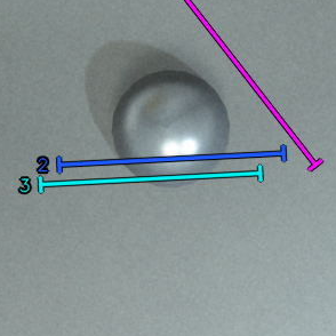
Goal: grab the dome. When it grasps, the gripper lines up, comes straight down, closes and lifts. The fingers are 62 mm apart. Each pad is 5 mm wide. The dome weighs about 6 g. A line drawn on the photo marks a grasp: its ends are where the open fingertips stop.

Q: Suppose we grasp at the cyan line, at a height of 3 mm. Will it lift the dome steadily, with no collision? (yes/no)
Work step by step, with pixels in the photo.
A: Open fingertips: [40, 184] and [260, 173]
Way in: clear.
The fingers overlap it by 9 mm from their tips.
They only catch its edge, so the first finger pushes it aside.
Answer: no
